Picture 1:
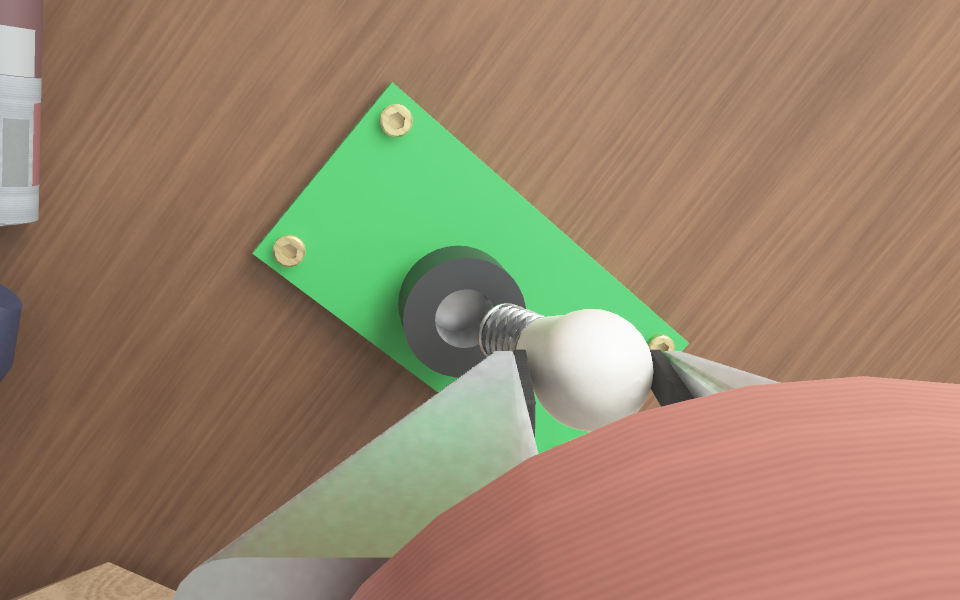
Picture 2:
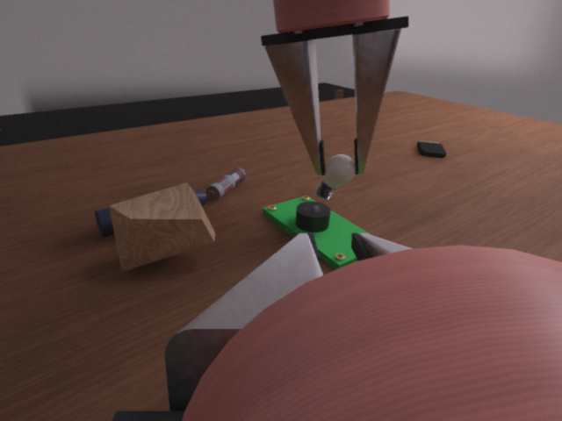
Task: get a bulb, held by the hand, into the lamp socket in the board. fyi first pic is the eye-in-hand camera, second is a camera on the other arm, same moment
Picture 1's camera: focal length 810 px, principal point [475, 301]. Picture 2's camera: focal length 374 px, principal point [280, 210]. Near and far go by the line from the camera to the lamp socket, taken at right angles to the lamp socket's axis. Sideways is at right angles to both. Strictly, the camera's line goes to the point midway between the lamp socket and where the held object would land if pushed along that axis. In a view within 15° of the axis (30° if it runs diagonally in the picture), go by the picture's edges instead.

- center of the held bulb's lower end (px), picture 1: [500, 331]
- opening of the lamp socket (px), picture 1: [465, 319]
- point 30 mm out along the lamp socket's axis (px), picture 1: [492, 367]
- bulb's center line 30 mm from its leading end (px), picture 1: [610, 378]
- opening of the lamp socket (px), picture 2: [313, 209]
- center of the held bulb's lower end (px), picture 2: [321, 195]
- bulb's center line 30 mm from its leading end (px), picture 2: [344, 164]
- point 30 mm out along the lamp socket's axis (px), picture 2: [316, 172]
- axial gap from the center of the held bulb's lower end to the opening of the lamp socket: 12.3 mm
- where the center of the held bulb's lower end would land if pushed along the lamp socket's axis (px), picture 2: [320, 209]
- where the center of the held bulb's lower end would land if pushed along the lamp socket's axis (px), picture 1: [488, 313]

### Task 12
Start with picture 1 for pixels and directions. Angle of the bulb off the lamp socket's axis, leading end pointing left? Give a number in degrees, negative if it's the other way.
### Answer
22.6

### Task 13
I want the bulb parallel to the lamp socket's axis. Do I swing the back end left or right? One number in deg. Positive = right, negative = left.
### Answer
-22.6

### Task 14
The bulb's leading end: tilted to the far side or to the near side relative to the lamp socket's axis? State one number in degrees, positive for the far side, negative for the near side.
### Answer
-15.7

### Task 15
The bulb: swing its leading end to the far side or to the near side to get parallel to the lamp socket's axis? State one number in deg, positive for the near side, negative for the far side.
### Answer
-15.7

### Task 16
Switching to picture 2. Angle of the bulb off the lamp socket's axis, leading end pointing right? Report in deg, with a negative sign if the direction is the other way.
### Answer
-26.9

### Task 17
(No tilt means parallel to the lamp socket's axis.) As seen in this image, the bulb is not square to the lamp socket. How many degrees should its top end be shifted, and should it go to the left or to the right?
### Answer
26.9 degrees, to the left
